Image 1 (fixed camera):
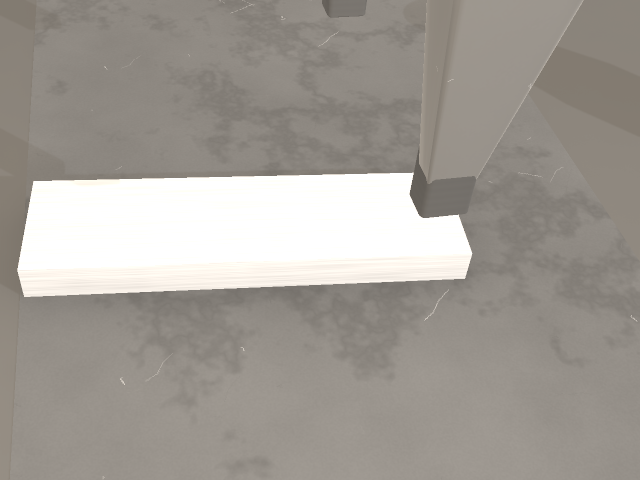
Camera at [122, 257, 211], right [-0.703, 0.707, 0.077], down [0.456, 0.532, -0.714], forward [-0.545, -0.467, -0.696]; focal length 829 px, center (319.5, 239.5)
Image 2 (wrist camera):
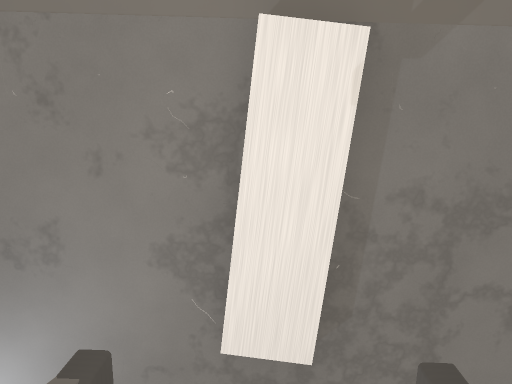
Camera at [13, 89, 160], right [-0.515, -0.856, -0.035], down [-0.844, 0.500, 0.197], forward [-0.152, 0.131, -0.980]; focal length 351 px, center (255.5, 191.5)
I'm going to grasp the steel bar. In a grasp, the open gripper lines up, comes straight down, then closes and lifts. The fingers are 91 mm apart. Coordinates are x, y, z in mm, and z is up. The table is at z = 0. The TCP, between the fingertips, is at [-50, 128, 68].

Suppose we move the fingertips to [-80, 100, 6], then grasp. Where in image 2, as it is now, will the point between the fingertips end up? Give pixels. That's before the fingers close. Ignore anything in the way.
[347, 303]

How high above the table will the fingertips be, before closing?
6 mm

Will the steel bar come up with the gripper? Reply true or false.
false

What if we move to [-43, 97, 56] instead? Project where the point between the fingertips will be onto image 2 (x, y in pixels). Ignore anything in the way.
[336, 288]
